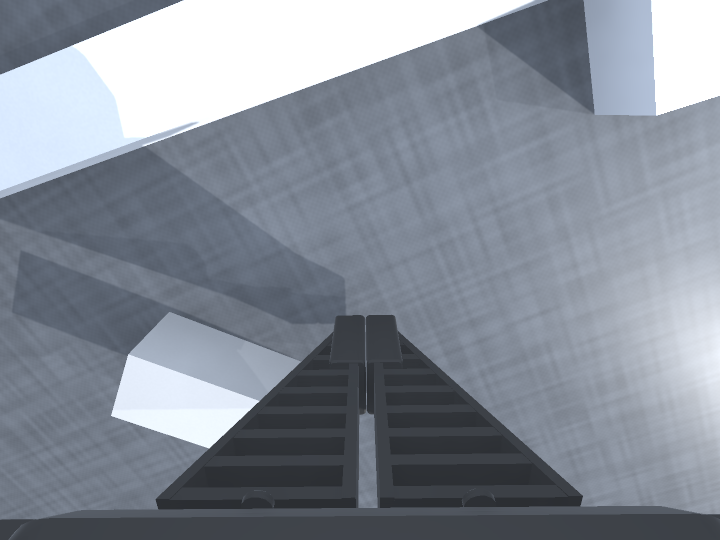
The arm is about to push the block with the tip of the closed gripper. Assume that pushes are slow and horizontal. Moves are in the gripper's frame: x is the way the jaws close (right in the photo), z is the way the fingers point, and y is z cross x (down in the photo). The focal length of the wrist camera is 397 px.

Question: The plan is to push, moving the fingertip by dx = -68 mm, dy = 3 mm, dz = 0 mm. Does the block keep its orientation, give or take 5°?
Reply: No
